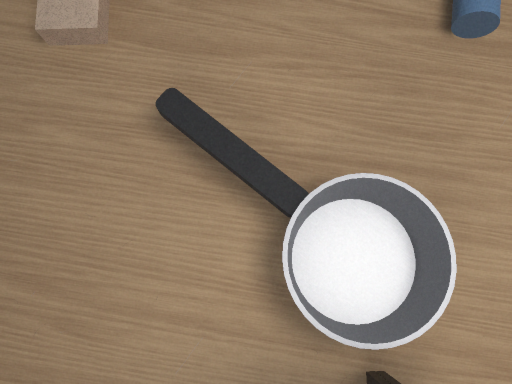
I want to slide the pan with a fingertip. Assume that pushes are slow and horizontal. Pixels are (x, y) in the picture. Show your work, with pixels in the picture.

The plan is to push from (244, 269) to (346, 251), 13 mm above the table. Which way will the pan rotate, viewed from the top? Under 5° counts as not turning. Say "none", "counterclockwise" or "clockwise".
Center of mass: (346, 249)
Looking along the push, its line passes 1 mm right of the center of mass.
That leaves almost no lever to turn it.
Answer: none
